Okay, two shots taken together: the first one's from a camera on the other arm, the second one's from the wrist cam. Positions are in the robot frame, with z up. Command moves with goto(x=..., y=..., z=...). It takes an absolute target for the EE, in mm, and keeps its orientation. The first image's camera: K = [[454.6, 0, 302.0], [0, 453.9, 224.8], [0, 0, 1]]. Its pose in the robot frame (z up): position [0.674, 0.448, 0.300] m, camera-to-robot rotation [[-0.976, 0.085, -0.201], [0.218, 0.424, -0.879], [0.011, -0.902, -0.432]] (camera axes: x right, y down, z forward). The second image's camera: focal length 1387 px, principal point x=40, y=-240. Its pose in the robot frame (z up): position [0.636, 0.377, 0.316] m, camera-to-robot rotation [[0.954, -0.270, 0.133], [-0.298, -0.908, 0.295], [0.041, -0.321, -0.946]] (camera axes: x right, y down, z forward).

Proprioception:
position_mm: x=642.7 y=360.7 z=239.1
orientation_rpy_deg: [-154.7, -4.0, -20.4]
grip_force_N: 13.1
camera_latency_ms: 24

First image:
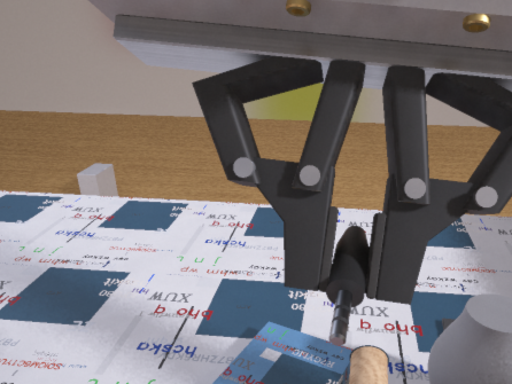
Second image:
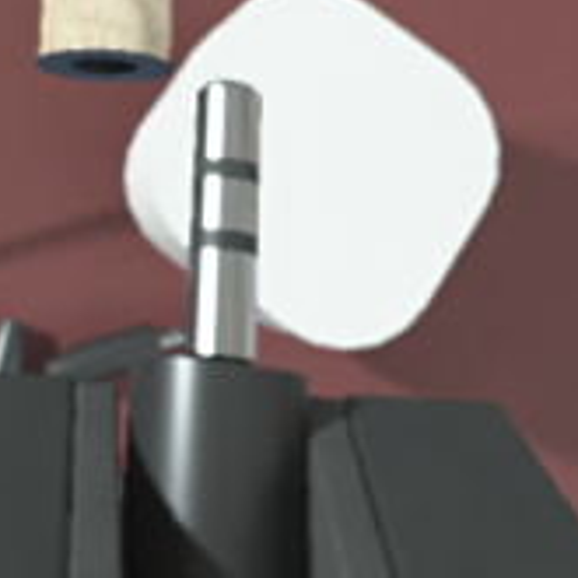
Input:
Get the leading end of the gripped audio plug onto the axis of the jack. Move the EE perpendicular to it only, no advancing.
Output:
goto(x=636.5, y=362.7, z=236.4)

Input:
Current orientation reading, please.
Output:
[-154.7, -4.0, -20.4]
